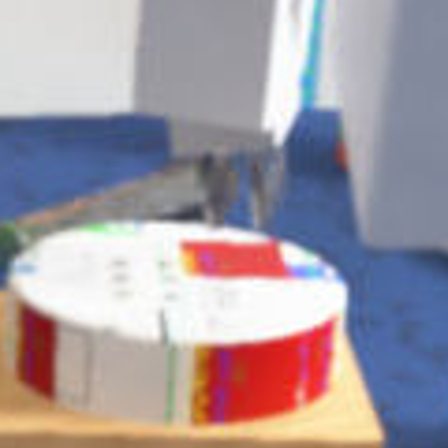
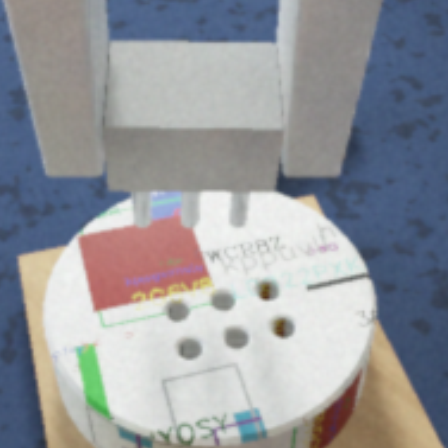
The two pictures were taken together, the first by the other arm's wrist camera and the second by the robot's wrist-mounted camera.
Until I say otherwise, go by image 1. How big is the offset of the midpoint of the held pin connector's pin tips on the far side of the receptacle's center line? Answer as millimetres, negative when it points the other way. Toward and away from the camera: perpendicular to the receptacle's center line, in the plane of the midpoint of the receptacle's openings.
+3.6
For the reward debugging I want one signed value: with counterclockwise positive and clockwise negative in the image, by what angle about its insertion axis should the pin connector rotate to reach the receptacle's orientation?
15°
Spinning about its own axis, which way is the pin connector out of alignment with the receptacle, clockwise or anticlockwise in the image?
It's out clockwise.
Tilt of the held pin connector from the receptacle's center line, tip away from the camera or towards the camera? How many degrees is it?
away, 1°
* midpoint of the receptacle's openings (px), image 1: (141, 278)
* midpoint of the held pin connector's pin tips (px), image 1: (247, 211)
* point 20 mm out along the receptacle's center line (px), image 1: (146, 164)
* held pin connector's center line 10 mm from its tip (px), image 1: (240, 154)
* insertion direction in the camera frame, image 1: [-0.04, 0.93, 0.36]
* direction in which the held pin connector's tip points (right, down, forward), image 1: [0.14, 0.92, 0.36]
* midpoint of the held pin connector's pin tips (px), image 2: (190, 200)
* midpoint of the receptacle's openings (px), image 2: (230, 318)
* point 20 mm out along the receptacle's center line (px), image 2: (230, 238)
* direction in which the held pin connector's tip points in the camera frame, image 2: [-0.02, 0.56, 0.83]
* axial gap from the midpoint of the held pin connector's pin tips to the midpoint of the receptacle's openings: 11.7 mm
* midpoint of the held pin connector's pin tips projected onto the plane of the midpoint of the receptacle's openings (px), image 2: (192, 246)
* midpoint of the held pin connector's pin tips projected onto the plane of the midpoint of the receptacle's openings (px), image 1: (242, 277)
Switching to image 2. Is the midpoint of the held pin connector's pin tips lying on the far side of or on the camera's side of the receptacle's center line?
far side
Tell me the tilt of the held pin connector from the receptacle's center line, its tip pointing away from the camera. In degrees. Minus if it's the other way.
+10
